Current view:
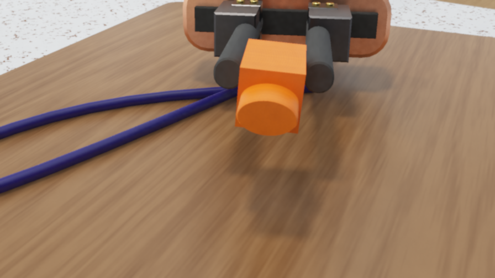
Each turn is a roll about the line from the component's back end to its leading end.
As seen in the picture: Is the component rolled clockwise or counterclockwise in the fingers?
Clockwise

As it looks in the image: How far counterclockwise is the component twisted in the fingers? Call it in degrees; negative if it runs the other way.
-4

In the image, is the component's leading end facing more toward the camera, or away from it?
Toward

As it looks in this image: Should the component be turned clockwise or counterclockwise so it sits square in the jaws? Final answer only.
Counterclockwise
